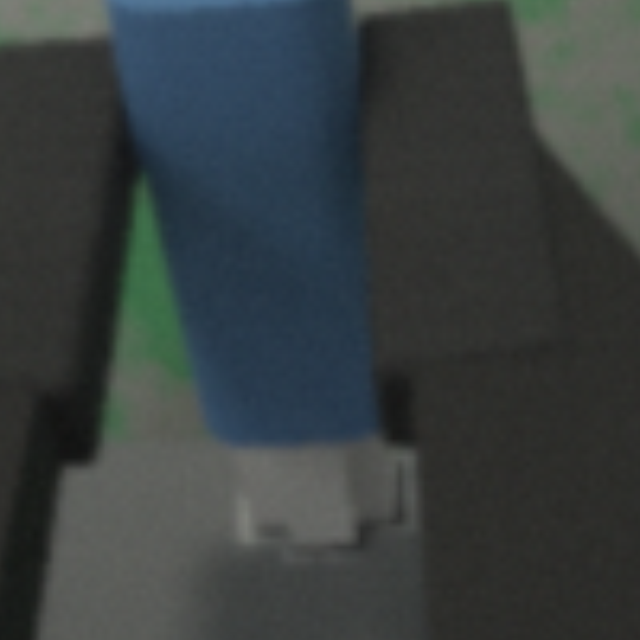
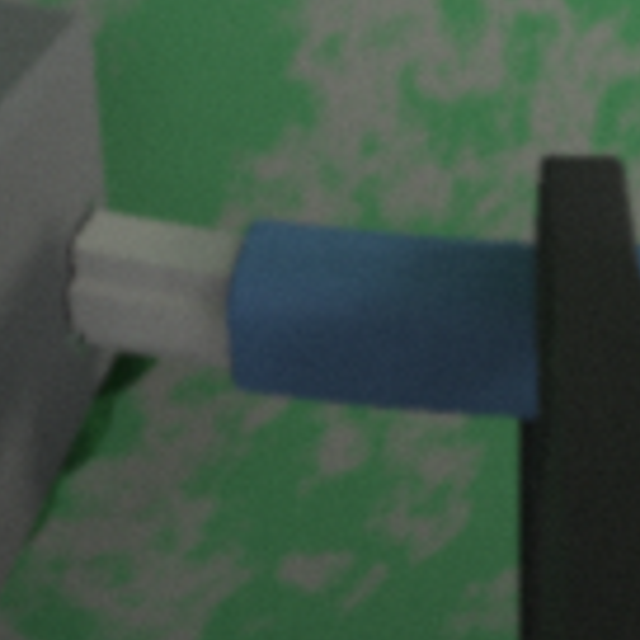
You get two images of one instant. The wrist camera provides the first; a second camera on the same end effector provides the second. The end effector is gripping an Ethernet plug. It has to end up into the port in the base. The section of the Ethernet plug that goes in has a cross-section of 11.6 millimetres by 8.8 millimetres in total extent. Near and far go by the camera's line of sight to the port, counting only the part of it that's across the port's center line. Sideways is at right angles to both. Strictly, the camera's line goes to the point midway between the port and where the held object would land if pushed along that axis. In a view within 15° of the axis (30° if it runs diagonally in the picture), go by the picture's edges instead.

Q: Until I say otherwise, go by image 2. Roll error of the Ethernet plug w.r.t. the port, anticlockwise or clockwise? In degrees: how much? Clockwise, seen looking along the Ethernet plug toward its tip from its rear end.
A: Clockwise, 1°

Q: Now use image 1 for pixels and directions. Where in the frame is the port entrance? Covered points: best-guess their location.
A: (327, 497)

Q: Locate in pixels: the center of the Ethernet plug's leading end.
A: (325, 496)

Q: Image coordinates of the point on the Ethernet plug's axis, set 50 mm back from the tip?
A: (237, 28)

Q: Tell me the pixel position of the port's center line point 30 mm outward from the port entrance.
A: (281, 251)

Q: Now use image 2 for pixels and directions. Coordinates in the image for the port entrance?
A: (86, 277)

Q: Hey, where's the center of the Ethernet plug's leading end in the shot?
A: (87, 276)

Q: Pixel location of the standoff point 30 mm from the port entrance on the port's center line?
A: (407, 324)

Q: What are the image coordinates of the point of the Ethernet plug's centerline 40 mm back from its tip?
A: (521, 329)

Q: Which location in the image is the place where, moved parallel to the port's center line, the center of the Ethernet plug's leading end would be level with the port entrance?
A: (86, 276)

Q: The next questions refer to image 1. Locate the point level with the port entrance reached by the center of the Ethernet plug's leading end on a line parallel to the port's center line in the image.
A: (325, 497)
